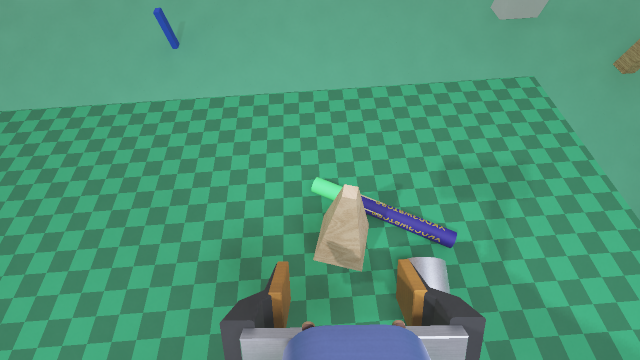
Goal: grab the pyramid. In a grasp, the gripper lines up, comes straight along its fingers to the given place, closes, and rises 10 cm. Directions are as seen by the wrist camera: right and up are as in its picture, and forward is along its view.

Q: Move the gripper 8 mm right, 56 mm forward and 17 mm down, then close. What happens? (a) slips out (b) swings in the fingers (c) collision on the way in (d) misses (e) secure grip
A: d
